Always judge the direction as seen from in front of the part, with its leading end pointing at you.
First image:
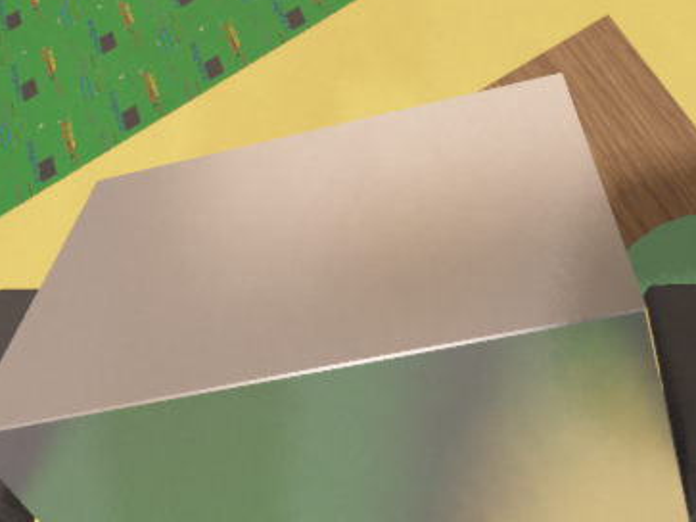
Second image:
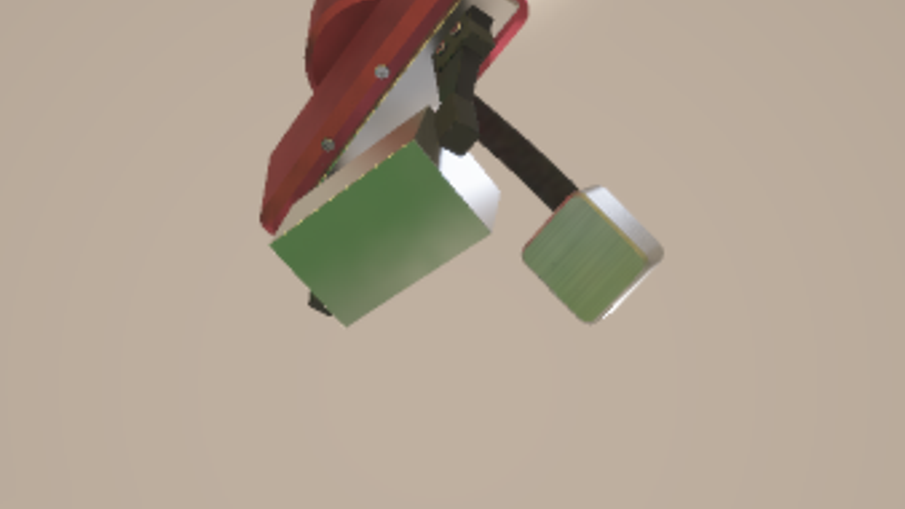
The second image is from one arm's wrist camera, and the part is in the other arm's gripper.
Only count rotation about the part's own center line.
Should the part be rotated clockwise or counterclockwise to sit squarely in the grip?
counterclockwise
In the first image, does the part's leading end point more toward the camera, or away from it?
away
